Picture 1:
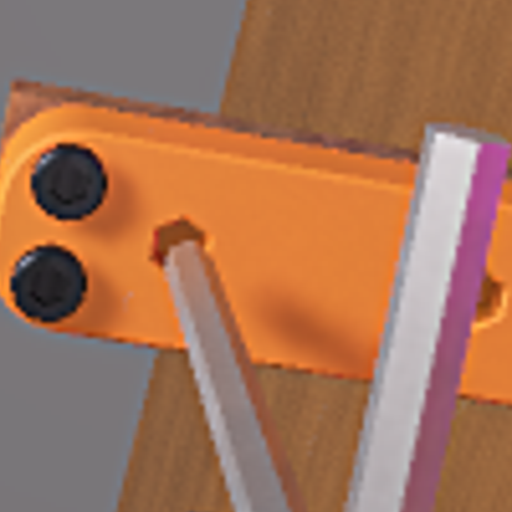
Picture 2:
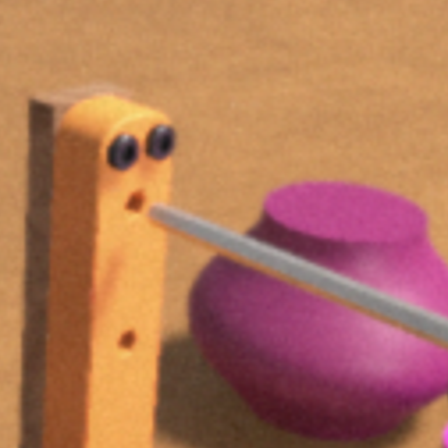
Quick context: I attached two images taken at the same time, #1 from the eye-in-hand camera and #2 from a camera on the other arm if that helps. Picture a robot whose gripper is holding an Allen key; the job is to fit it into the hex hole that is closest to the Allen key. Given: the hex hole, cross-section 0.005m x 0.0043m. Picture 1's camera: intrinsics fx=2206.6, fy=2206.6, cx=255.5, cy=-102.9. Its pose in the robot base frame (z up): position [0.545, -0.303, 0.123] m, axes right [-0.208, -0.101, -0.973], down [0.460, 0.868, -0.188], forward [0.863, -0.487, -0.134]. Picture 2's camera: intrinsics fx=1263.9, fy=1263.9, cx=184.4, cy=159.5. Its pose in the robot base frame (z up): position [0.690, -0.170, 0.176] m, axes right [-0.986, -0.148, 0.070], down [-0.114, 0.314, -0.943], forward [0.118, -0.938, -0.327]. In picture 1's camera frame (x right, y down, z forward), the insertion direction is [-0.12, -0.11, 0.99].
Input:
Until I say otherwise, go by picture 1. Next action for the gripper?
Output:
It's lined up and straight, so push it straight in.
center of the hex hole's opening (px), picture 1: x=181, y=248
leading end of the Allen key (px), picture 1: x=187, y=262
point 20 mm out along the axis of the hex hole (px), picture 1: x=202, y=317
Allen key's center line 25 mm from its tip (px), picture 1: x=218, y=354
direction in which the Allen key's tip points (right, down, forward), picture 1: [-0.12, -0.10, 0.99]
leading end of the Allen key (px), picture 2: x=153, y=212
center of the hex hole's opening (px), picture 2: x=136, y=204
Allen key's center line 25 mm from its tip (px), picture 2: x=269, y=260
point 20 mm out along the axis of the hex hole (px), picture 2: x=224, y=240
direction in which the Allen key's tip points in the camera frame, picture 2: [-0.74, -0.27, 0.62]
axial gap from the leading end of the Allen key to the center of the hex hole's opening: 4.2 mm
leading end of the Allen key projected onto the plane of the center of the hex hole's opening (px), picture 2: x=136, y=205
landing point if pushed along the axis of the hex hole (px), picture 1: x=183, y=248
